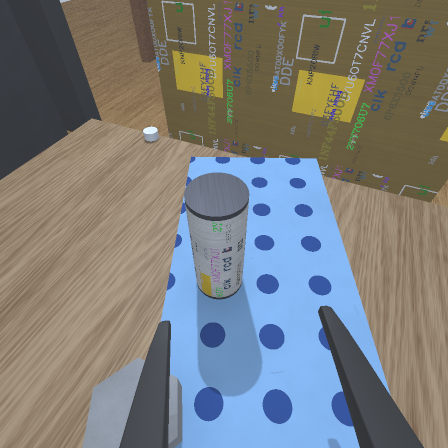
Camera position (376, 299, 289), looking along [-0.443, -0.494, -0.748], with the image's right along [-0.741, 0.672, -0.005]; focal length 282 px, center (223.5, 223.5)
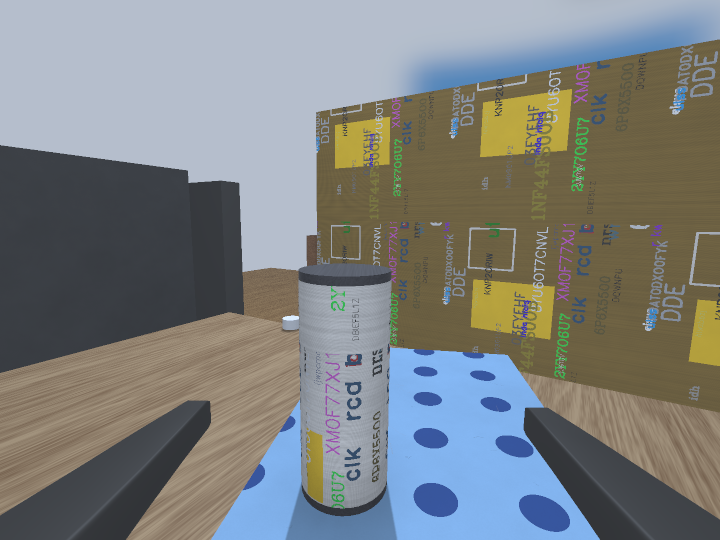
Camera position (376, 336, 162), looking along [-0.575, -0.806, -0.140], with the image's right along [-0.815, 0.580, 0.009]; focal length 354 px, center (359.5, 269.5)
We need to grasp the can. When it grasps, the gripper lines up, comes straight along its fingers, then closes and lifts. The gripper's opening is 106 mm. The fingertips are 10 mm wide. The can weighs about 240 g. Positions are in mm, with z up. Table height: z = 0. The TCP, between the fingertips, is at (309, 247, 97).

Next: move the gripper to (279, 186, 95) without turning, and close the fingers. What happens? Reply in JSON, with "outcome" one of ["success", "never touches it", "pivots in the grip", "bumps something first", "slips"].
{"outcome": "slips"}
